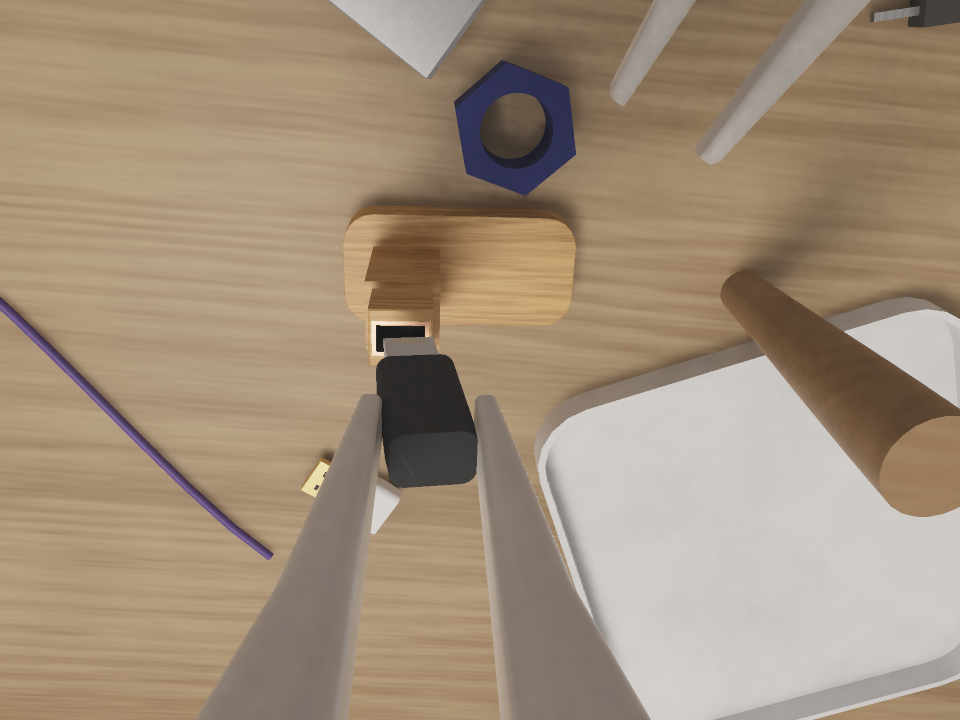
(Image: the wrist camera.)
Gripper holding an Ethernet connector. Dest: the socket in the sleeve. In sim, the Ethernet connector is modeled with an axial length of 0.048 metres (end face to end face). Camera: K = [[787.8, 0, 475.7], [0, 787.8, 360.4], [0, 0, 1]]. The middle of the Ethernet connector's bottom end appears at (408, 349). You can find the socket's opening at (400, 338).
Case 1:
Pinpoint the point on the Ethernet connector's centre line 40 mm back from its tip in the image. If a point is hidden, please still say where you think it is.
(428, 437)
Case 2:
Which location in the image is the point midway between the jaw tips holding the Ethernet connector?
(428, 417)
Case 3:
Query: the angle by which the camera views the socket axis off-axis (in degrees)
22 deg
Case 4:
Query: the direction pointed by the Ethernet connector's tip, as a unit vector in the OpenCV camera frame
[-0.17, -0.43, 0.89]
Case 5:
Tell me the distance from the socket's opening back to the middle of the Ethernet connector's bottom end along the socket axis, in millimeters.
13.3 mm
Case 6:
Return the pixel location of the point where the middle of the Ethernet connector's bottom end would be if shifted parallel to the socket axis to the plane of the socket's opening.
(409, 329)
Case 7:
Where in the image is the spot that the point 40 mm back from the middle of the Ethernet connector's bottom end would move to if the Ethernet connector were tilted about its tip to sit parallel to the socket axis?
(402, 432)
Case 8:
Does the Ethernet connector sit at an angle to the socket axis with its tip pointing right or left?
left
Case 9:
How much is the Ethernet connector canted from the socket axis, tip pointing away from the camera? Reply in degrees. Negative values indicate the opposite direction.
-1
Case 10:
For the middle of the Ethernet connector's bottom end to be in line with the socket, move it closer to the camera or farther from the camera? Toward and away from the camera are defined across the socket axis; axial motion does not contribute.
farther
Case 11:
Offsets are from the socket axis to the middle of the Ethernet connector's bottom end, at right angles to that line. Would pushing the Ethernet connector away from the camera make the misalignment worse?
No
